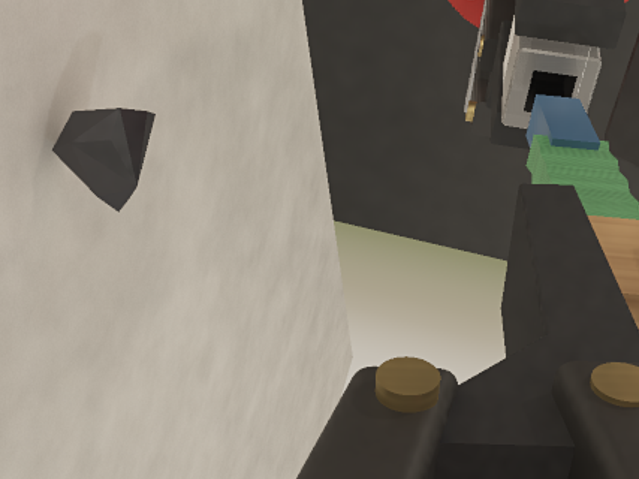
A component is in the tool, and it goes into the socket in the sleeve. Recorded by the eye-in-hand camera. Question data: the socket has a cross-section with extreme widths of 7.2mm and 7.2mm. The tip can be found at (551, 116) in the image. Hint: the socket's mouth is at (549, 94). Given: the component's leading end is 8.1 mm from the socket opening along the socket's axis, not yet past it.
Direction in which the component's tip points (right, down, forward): [0.03, -0.64, 0.77]
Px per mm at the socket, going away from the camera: 5.7
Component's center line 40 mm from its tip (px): (605, 250)
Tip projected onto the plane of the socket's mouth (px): (550, 94)
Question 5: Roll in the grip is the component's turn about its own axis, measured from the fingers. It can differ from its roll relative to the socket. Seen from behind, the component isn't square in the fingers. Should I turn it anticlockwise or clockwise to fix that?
anticlockwise
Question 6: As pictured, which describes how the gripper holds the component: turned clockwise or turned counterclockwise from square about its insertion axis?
It's held turned clockwise from square.
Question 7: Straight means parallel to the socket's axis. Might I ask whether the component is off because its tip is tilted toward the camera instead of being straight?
No
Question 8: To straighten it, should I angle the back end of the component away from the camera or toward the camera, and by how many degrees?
Away from the camera, 2 degrees
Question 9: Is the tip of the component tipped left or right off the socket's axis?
Left
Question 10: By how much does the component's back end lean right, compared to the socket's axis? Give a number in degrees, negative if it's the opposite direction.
8
